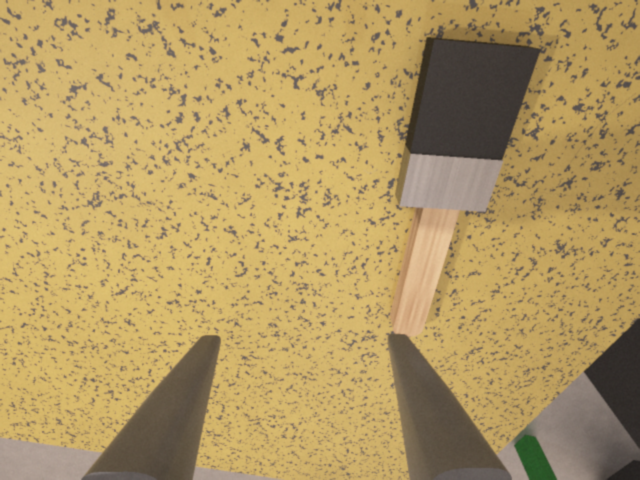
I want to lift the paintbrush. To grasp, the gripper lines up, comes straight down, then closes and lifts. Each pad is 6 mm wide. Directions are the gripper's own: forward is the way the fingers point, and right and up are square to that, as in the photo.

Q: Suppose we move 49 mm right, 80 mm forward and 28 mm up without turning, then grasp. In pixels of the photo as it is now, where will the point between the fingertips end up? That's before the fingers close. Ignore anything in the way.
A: [409, 173]

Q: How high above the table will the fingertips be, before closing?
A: 3 mm

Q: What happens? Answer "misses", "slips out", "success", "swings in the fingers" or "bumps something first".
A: bumps something first

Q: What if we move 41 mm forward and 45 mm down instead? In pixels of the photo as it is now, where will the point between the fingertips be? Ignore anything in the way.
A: [308, 339]

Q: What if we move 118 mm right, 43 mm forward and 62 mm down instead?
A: [531, 359]

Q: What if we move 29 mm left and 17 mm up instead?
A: [210, 302]

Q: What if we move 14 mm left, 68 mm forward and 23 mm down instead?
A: [282, 271]

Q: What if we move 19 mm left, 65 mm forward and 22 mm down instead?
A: [270, 275]

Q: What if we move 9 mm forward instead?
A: [304, 320]

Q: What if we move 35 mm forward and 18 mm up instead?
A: [305, 240]

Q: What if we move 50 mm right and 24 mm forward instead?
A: [432, 291]
